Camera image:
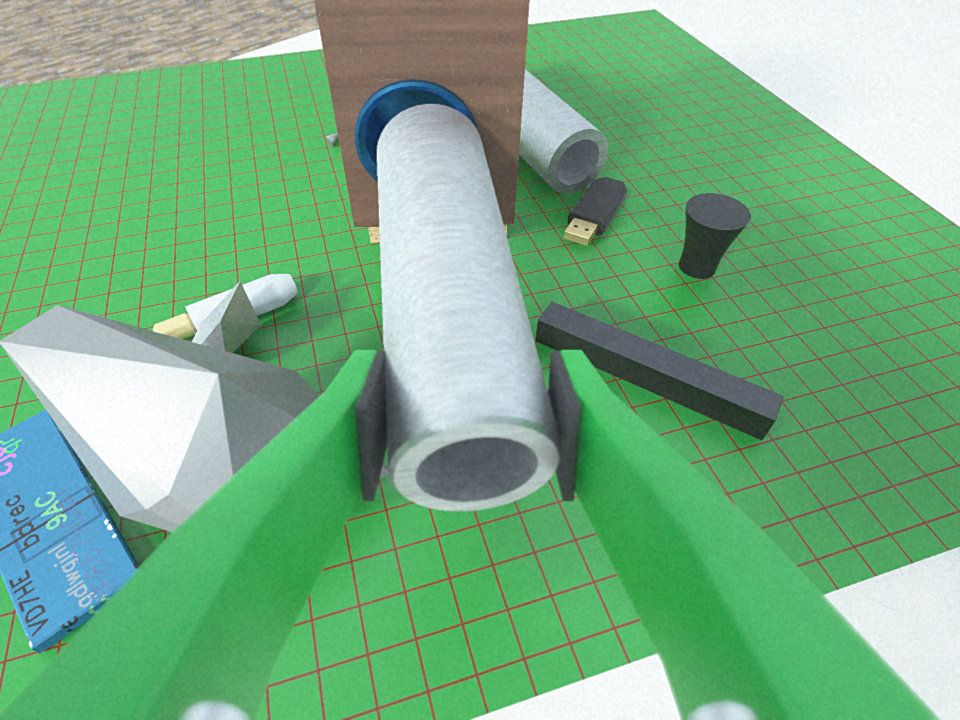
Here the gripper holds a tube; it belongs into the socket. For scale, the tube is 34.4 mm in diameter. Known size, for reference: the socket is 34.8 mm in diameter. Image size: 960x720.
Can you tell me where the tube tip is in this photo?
(430, 155)

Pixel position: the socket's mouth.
(416, 143)

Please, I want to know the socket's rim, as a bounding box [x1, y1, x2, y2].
[364, 92, 468, 188]

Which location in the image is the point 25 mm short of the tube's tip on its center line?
(436, 199)

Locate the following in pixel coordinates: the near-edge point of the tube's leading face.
(432, 104)

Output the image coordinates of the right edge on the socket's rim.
(468, 147)

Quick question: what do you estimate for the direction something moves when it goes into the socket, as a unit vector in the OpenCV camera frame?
[-0.03, -0.75, 0.66]

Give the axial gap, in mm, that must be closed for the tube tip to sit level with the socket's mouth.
7.7 mm

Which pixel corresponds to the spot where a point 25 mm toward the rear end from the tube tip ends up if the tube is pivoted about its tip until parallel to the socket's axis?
(429, 200)

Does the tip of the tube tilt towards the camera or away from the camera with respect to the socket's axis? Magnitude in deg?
1° away

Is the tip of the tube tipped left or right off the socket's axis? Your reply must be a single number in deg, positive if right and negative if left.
-5

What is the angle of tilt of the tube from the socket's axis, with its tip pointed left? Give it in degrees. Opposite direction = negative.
5

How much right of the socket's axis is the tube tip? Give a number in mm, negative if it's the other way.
4.6

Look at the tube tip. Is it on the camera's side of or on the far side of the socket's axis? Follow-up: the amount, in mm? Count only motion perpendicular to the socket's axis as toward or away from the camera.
0.5 mm to the camera's side
